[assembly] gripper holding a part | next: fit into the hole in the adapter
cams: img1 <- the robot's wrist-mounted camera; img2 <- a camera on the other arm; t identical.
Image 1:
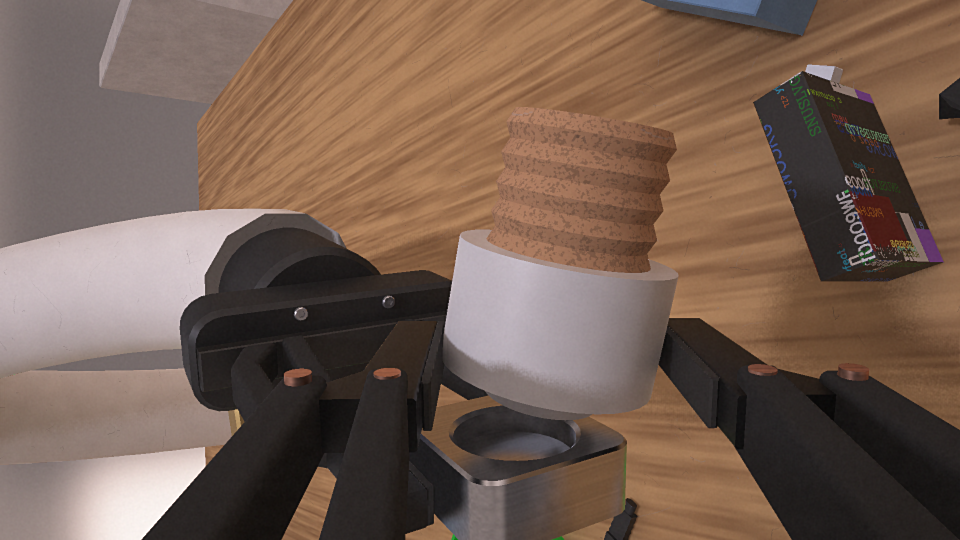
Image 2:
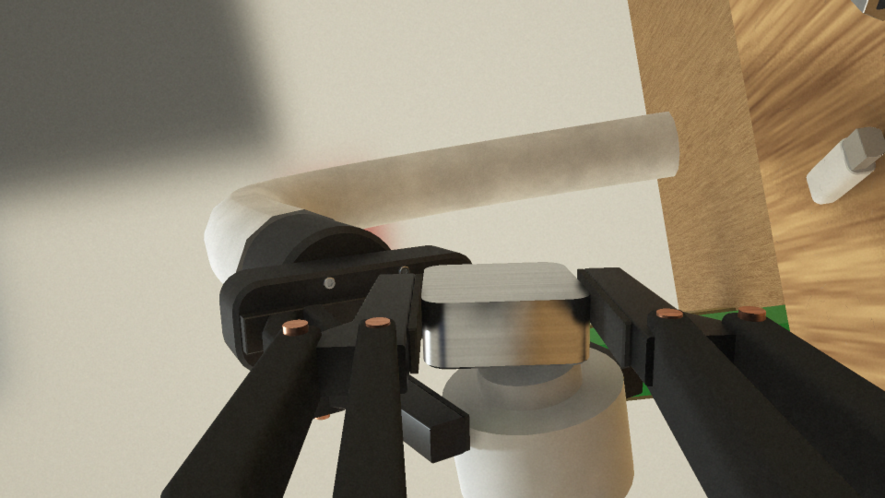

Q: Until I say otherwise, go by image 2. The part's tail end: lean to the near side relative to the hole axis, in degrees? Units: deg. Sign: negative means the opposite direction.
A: -6
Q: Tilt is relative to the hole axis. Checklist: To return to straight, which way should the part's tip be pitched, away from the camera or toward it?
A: The tip should be pitched 6° away from the camera.
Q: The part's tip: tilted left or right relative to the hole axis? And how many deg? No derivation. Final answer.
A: Left, 8°
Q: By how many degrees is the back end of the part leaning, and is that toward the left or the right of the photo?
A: 8°, toward the right.
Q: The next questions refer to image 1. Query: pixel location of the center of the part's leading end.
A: [539, 395]
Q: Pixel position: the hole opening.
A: [514, 430]
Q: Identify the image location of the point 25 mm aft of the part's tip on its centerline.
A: [559, 291]
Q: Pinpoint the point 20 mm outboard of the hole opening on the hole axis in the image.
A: [513, 345]
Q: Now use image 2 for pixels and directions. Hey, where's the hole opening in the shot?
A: [498, 337]
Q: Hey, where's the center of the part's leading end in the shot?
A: [526, 360]
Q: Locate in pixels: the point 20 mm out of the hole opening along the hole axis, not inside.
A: [499, 407]
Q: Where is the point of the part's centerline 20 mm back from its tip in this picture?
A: [537, 426]
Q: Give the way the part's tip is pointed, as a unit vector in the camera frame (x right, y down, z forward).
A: [-0.18, -0.95, -0.27]
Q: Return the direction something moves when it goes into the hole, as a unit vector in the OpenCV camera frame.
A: [-0.03, -0.98, -0.18]
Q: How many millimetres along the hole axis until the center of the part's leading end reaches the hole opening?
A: 6.6 mm
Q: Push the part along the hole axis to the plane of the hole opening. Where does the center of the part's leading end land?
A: [526, 337]
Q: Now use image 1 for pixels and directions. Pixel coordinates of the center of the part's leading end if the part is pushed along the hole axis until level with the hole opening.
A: [539, 422]
